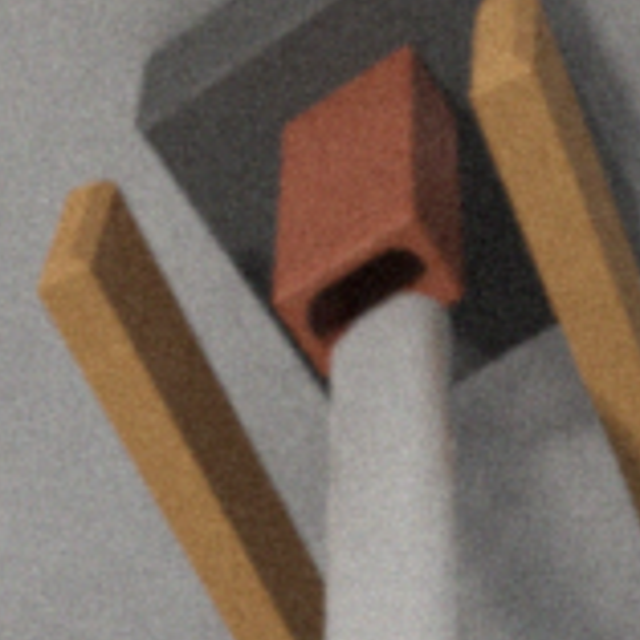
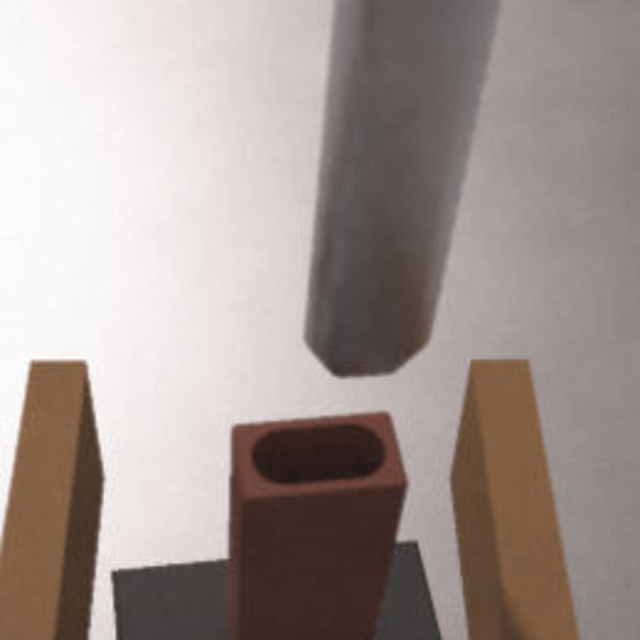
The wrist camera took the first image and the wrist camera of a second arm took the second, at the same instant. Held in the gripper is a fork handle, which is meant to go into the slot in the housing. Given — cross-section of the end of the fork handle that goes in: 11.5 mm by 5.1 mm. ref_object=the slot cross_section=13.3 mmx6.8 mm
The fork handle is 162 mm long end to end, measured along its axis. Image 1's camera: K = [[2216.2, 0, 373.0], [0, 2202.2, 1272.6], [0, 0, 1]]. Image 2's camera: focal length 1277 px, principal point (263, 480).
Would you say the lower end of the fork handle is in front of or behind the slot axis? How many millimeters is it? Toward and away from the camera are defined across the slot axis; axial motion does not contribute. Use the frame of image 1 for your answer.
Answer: 3.5 mm in front
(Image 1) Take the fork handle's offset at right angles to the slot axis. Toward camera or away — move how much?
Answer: 3.5 mm away from the camera.
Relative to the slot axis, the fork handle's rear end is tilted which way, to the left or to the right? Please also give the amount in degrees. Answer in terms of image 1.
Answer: 0.0°
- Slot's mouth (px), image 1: (368, 299)
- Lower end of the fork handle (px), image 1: (390, 319)
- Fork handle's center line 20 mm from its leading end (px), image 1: (391, 435)
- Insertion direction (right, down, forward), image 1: [0.00, -0.78, 0.63]
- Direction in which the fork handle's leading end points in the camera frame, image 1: [0.00, -0.78, 0.63]
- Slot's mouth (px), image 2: (318, 453)
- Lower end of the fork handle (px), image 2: (362, 364)
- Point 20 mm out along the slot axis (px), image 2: (336, 310)
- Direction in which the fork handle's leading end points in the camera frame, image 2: [-0.04, 0.59, 0.81]
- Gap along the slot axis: 10.6 mm
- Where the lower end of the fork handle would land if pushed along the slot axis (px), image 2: (352, 435)
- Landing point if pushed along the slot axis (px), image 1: (390, 264)
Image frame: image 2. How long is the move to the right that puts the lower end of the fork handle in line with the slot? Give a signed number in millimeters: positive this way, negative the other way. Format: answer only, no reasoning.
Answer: -3.0
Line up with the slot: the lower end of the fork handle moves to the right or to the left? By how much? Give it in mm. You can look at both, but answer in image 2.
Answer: 3.0 mm left
